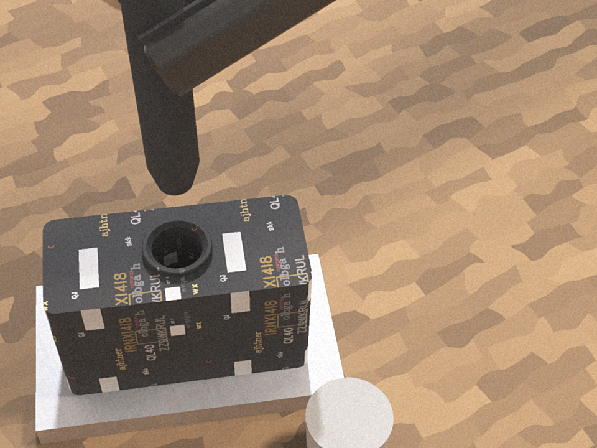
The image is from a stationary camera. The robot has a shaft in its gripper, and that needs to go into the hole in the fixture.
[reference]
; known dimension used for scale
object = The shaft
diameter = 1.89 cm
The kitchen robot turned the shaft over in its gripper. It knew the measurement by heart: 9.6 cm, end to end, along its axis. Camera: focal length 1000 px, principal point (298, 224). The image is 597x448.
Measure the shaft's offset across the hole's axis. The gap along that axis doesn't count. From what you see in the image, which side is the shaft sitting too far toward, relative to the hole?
The right

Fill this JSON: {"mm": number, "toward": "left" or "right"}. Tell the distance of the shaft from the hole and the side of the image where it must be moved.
{"mm": 2, "toward": "left"}

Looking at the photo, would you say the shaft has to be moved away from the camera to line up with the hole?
Yes
